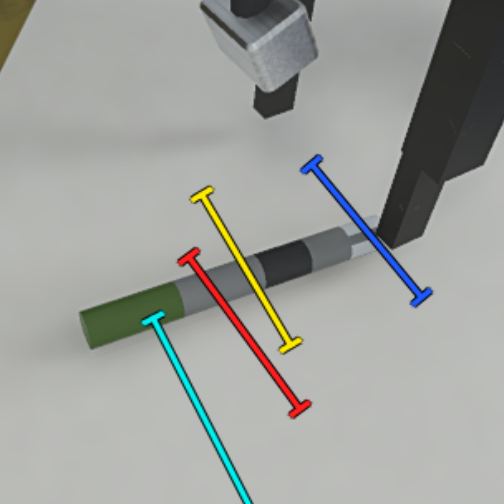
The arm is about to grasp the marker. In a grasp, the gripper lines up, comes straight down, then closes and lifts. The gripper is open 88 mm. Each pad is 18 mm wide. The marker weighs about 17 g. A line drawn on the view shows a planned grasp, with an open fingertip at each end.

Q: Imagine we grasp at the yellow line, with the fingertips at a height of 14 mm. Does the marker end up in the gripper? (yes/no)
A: no
